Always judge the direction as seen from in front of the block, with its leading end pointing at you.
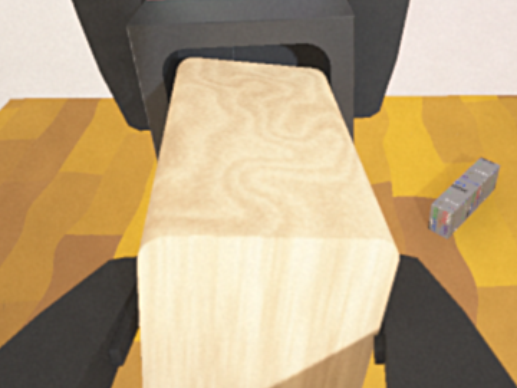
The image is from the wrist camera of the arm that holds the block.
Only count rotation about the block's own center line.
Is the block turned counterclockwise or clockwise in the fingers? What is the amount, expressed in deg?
Counterclockwise, 10°

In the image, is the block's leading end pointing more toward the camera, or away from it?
Away
